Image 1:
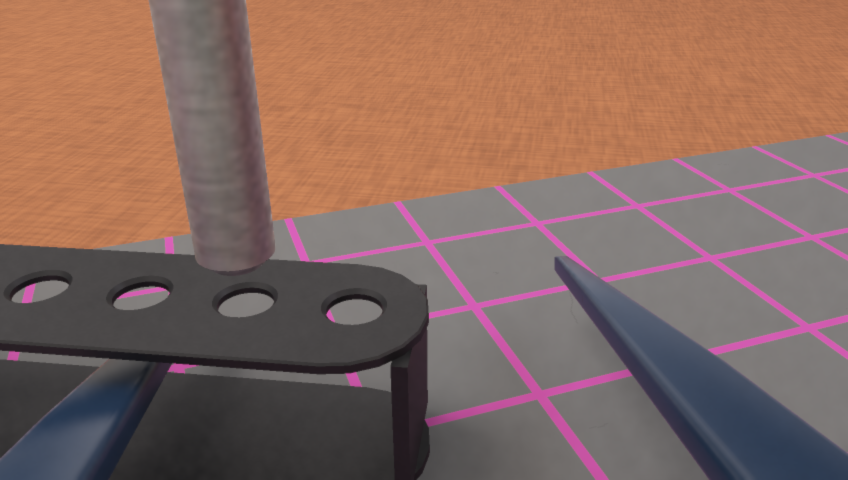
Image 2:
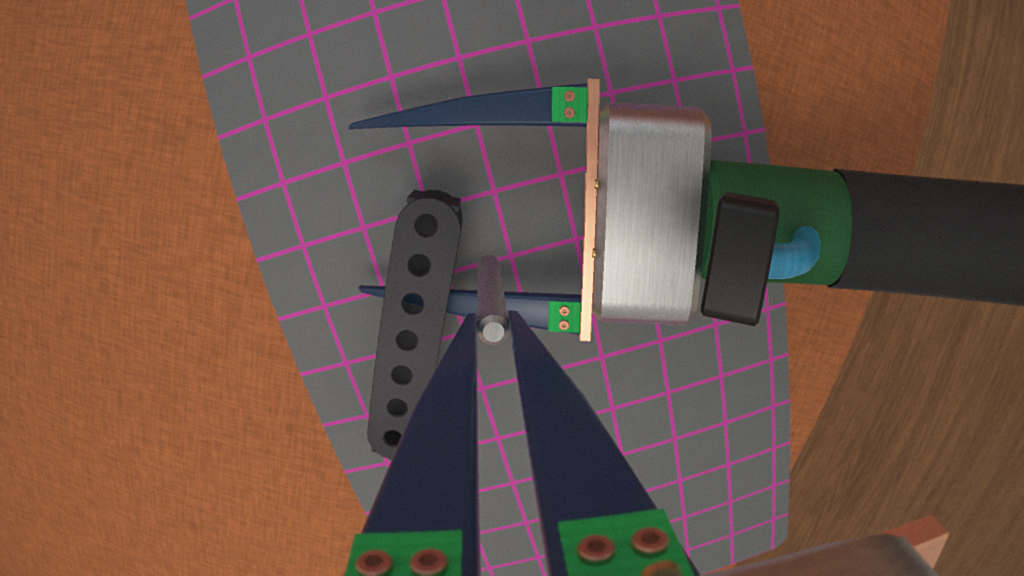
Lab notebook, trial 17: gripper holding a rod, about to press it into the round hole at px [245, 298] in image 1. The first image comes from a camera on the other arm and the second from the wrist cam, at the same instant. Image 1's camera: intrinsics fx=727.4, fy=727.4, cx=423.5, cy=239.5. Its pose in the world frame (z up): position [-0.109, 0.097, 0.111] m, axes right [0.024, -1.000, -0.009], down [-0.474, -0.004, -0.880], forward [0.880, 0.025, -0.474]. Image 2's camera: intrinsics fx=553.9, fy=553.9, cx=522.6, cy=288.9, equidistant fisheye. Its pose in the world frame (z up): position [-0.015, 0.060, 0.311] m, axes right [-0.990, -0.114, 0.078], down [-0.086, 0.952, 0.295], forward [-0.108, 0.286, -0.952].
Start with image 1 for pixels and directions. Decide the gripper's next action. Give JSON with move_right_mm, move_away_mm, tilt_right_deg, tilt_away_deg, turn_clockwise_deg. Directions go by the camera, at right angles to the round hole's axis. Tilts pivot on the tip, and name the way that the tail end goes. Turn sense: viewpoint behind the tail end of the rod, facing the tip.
{"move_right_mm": 0.3, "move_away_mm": 36.2, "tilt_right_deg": 0, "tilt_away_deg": 0, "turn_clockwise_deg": 0}
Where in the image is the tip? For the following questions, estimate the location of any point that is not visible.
[237, 262]
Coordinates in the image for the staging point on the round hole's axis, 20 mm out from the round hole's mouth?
[231, 204]
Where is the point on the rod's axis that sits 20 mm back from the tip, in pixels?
[215, 116]
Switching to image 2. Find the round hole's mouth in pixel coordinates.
[419, 265]
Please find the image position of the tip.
[488, 264]
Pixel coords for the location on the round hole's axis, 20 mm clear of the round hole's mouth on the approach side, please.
[414, 276]
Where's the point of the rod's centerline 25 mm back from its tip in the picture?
[489, 279]
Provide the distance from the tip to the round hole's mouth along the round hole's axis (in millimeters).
28.1
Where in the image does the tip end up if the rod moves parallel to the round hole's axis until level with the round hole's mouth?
[487, 250]
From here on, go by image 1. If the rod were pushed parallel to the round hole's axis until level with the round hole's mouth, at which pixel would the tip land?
[261, 424]
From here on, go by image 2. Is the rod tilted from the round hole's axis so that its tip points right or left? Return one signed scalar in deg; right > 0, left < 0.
0
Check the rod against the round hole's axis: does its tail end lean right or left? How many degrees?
0°
